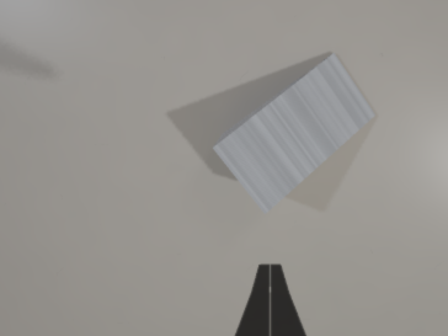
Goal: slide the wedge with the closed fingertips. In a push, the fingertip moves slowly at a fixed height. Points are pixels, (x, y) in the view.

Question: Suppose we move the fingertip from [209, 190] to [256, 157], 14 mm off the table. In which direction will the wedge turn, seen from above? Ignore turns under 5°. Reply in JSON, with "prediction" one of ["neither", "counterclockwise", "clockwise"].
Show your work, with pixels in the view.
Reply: In the view, it goes mostly right.
The center of mass is at [282, 139].
The push's line passes through the center of mass.
Pushing right, through the center of mass, slides it with almost no turn.
Answer: {"prediction": "neither"}
